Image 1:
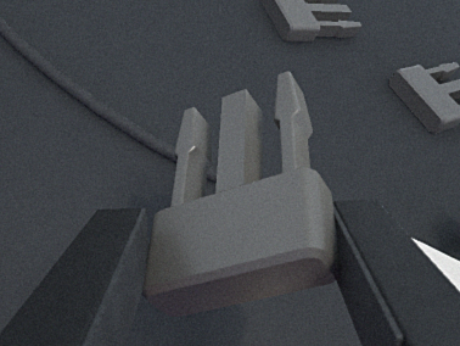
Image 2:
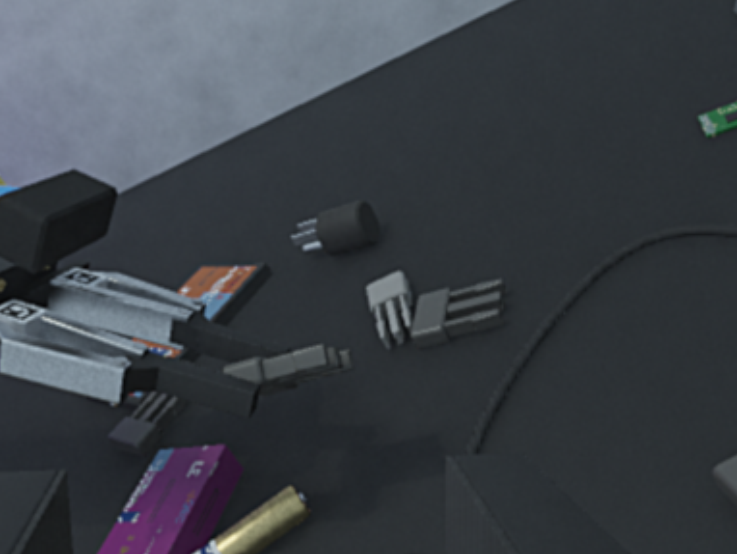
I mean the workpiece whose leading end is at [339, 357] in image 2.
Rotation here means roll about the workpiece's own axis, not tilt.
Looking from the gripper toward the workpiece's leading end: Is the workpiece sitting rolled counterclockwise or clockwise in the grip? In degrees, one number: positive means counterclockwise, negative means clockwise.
27
